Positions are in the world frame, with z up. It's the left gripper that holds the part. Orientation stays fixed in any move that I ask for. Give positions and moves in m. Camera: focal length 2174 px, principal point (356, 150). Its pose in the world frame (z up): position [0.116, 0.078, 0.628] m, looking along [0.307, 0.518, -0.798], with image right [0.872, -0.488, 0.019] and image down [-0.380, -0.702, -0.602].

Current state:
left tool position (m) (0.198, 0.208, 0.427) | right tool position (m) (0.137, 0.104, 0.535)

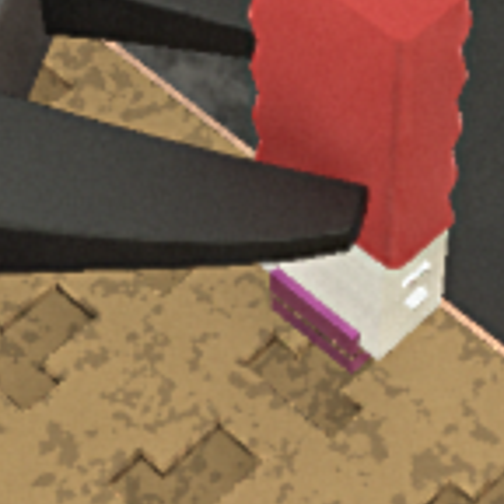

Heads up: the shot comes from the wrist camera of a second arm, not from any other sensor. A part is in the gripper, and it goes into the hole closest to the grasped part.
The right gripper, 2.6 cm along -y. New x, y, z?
(0.137, 0.078, 0.535)
